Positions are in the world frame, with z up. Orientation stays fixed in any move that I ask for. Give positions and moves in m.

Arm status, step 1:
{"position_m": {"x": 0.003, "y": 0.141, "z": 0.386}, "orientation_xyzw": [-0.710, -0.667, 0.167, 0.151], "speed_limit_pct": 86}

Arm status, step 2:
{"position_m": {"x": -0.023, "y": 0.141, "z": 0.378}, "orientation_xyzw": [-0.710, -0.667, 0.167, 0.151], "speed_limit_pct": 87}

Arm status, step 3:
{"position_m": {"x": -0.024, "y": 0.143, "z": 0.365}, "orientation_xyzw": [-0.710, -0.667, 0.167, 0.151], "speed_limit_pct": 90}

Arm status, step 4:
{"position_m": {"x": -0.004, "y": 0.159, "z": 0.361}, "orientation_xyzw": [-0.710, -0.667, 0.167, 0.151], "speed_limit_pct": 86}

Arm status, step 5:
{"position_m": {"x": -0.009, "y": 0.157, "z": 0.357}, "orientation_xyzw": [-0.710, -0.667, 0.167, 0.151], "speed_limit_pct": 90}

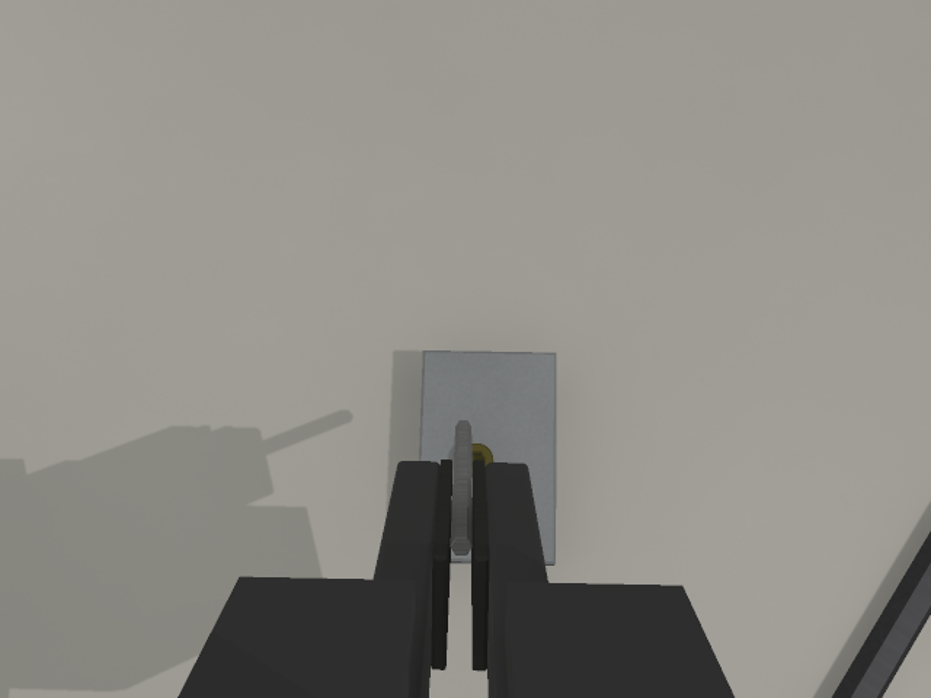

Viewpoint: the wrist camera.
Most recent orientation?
[-0.710, -0.667, 0.167, 0.151]
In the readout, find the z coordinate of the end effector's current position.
0.357
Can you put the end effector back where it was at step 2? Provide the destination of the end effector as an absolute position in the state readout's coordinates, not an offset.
{"x": -0.023, "y": 0.141, "z": 0.378}
